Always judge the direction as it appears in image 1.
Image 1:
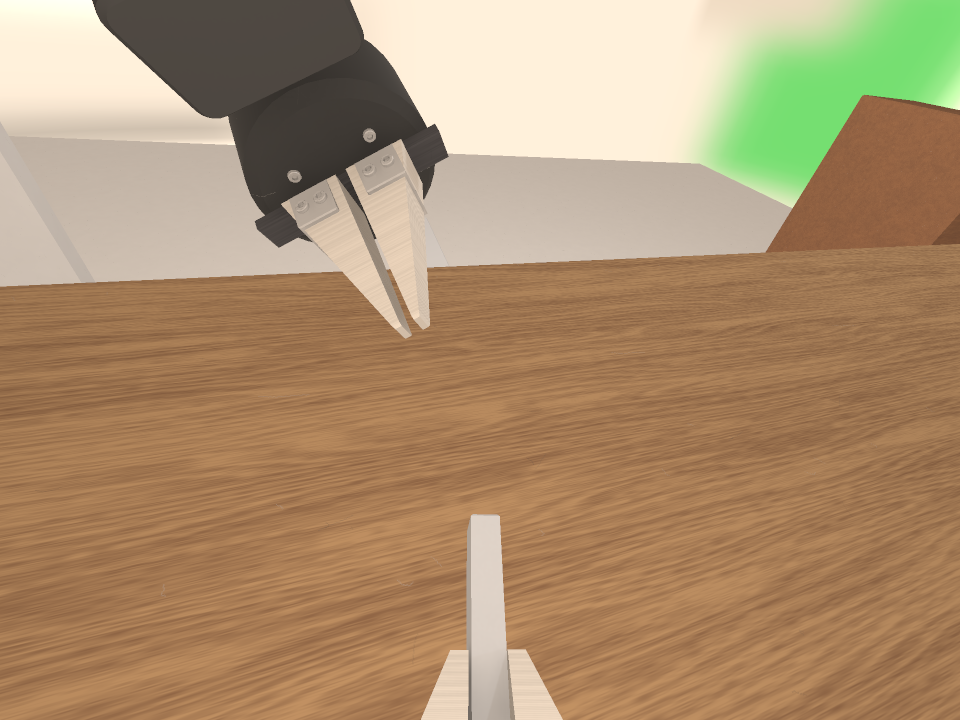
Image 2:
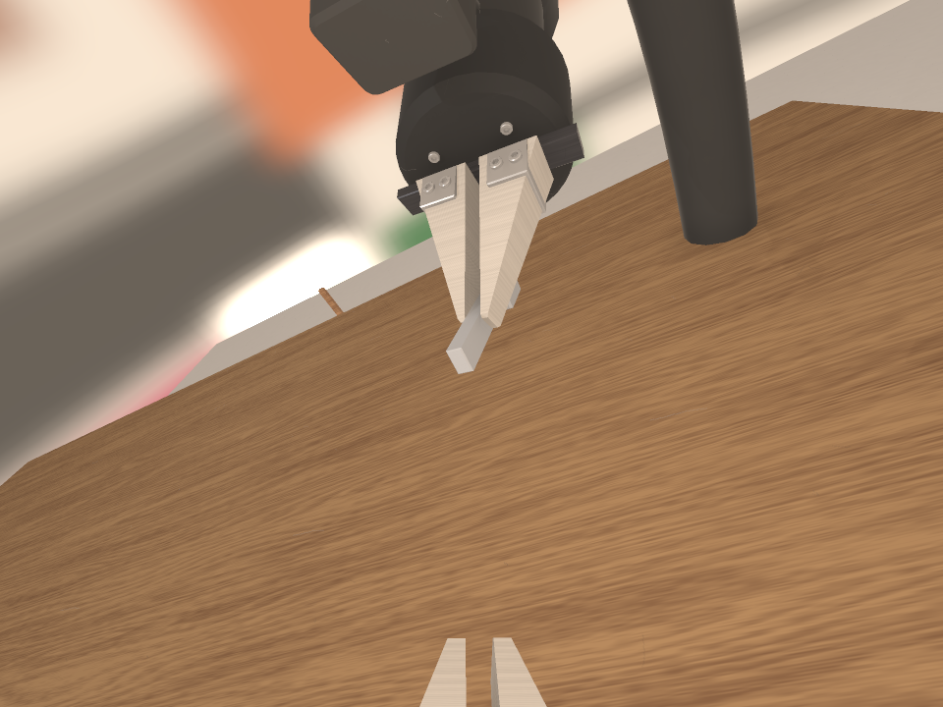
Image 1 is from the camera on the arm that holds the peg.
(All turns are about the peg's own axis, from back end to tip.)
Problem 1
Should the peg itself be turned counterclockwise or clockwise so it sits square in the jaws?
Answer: Counterclockwise

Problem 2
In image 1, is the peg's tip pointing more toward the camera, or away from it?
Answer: Away

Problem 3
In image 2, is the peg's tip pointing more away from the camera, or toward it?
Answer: Toward
